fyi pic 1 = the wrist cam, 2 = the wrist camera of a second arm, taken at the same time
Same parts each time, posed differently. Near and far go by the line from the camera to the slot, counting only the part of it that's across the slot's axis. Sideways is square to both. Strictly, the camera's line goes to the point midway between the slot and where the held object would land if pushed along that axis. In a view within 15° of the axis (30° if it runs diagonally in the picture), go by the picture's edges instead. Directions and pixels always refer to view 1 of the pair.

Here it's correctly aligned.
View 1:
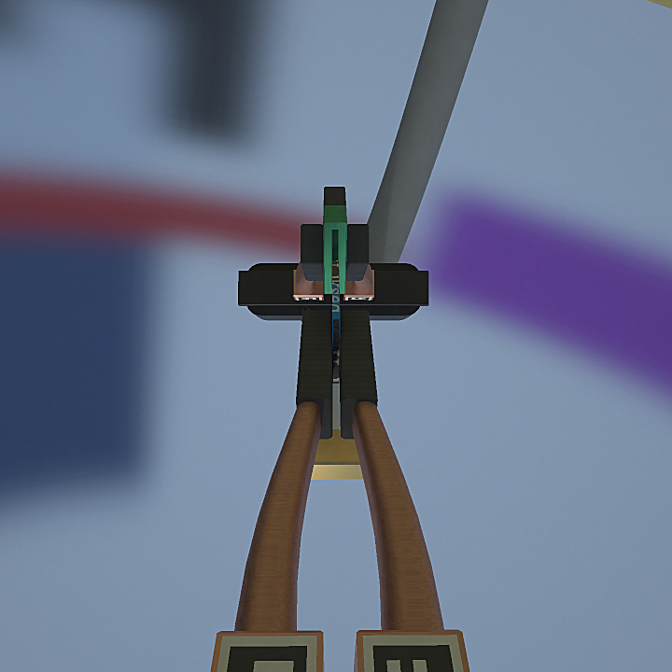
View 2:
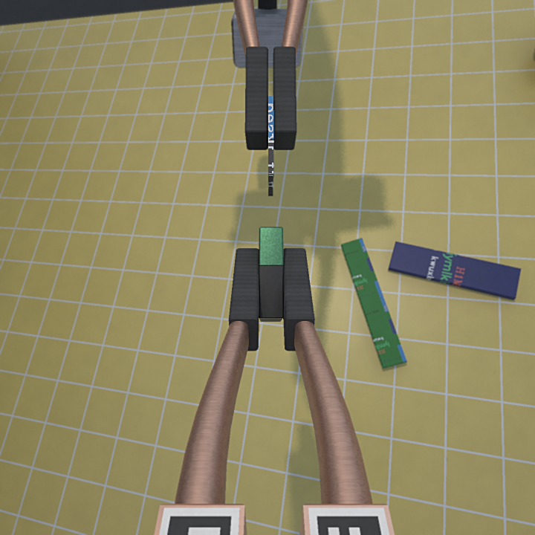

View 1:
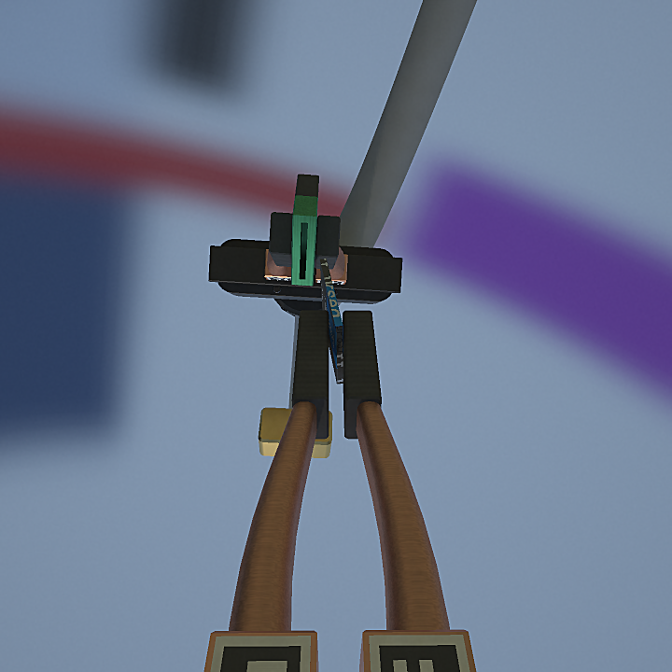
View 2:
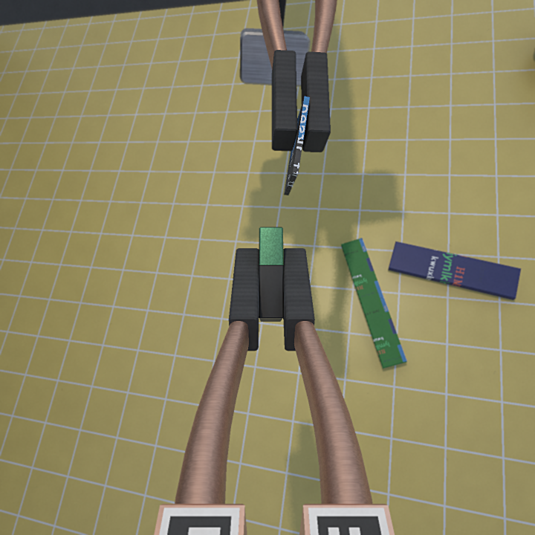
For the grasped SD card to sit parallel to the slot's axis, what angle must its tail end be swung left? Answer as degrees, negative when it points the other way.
8.8
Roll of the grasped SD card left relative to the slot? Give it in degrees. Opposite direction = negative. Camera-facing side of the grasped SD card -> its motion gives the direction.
5.6
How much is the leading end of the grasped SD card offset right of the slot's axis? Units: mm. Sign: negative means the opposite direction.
8.0
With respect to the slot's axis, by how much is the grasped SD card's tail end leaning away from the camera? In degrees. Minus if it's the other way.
0.2
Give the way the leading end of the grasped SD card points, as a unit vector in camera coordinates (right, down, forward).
[-0.15, -0.68, 0.72]

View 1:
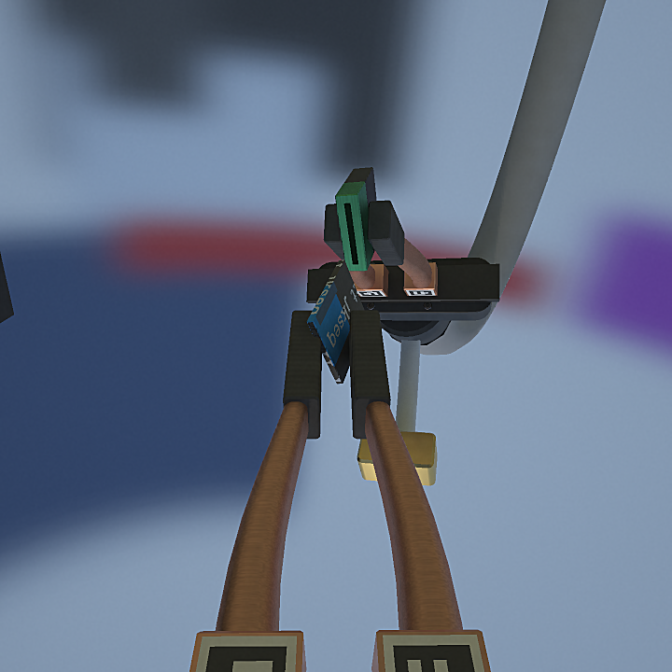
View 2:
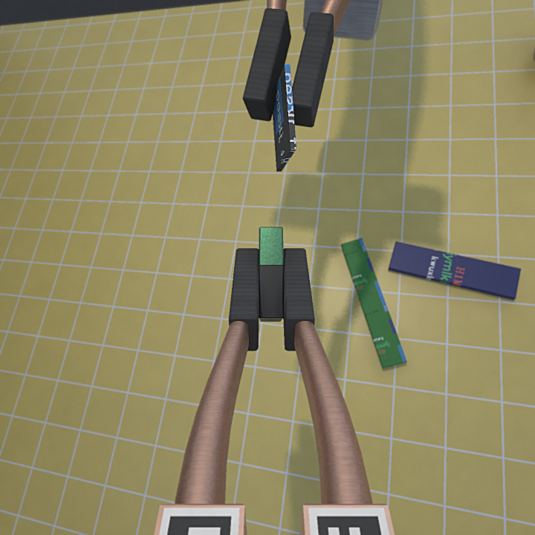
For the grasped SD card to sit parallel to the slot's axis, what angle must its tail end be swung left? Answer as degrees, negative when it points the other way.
-0.7
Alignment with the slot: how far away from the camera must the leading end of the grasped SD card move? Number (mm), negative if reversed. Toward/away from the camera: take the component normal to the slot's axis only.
-4.0
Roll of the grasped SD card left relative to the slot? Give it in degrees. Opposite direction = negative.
10.8
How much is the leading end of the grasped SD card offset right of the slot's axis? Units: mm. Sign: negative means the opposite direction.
8.9
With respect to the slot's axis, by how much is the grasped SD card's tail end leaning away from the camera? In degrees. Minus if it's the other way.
6.6
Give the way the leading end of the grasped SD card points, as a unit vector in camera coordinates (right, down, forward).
[0.28, -0.64, 0.72]
